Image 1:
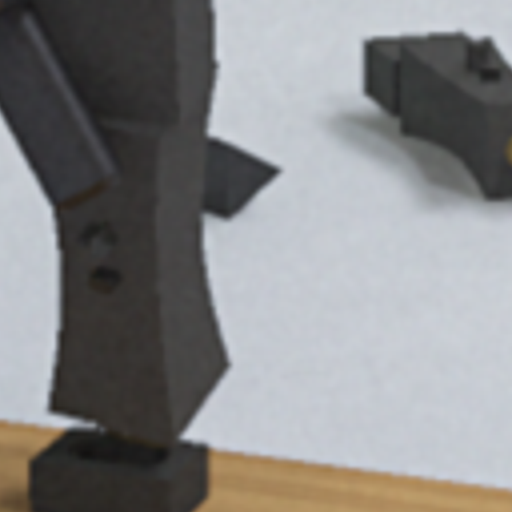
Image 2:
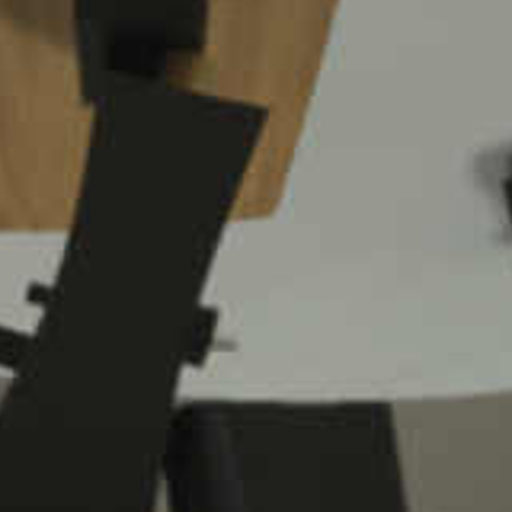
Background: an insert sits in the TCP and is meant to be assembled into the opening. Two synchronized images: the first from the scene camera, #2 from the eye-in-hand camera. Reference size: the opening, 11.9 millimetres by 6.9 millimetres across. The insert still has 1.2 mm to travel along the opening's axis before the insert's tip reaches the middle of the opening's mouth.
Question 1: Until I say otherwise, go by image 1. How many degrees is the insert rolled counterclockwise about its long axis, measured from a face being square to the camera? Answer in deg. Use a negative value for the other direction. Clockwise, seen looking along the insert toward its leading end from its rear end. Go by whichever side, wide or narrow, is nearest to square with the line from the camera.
-27
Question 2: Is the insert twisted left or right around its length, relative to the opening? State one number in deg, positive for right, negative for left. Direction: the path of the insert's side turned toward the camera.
-4
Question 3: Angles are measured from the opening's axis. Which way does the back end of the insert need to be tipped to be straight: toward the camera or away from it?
The back end needs to be tipped away from the camera.
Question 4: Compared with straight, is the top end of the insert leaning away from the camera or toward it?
Toward
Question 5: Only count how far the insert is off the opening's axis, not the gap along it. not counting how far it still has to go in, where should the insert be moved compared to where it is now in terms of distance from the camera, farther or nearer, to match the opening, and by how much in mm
nearer, 4 mm
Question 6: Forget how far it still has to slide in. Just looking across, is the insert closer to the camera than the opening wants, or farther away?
farther away
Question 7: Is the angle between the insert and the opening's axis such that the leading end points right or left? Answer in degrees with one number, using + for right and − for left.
+2
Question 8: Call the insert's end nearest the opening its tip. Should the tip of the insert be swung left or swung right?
It should be swung left.
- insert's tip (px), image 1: (141,428)
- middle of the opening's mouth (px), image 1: (119,451)
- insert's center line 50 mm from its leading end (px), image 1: (121,83)
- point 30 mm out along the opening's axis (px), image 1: (116,212)
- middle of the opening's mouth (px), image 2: (141,62)
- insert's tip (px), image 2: (190,73)
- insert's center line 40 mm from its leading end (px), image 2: (79,437)
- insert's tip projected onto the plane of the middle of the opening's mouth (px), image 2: (189,63)
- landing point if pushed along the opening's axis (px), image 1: (141,438)
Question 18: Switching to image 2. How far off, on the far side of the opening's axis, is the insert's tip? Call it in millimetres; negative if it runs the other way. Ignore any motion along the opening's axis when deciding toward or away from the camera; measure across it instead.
+1
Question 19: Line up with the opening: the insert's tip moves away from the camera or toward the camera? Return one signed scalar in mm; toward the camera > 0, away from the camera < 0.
+1
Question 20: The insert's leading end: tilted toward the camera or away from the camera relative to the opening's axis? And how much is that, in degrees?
toward, 4°
